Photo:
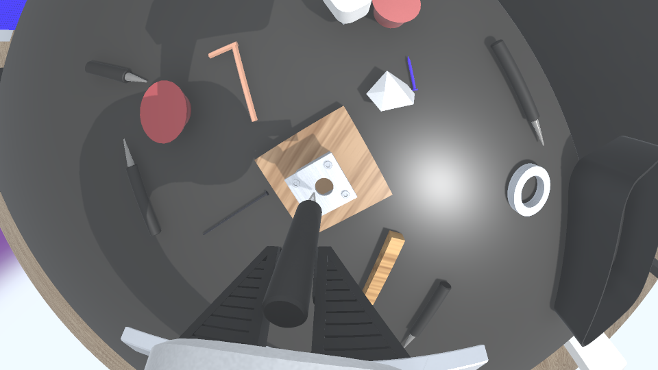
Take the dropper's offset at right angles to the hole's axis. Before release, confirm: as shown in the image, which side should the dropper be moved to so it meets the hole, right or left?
Right

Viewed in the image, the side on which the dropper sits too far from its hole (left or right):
Left

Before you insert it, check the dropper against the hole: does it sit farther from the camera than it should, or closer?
Farther
